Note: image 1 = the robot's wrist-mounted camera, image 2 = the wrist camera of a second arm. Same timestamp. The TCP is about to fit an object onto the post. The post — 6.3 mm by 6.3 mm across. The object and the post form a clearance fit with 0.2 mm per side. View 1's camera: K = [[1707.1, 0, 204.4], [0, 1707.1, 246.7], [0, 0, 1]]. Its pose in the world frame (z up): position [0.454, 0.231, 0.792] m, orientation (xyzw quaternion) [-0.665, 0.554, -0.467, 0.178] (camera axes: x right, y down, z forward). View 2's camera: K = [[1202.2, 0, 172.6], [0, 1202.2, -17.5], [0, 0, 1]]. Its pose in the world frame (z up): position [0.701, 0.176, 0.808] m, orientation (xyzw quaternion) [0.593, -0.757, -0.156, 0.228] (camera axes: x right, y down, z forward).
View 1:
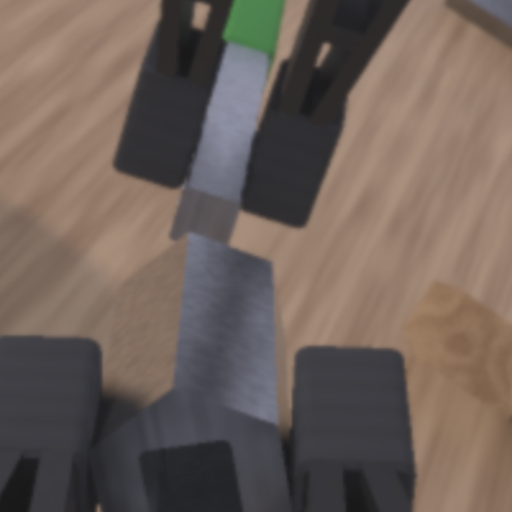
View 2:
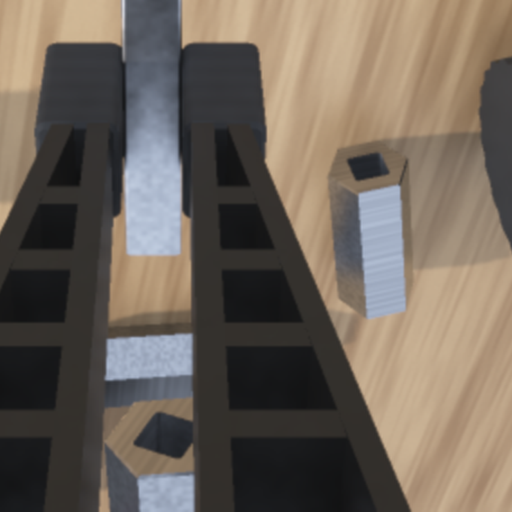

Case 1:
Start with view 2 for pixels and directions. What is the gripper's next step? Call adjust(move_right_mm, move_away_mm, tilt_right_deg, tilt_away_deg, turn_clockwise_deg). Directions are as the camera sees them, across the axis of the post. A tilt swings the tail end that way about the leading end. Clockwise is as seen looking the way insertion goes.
adjust(-1.6, 2.9, -3, 4, 27)

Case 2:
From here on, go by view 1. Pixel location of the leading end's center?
(203, 312)

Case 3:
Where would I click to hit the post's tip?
(204, 221)

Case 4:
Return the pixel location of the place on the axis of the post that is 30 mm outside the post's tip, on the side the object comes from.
(174, 348)

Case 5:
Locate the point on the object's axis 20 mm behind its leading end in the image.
(197, 408)

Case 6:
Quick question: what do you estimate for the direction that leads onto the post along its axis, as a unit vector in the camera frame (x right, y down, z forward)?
[0.09, -0.39, 0.92]

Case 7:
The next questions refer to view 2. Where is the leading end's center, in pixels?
(168, 434)

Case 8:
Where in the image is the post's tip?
(153, 238)

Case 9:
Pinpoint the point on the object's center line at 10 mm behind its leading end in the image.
(172, 499)

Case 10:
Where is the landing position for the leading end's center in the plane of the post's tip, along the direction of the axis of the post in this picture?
(167, 253)

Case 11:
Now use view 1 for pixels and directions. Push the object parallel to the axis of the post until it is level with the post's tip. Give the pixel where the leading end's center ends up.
(227, 201)
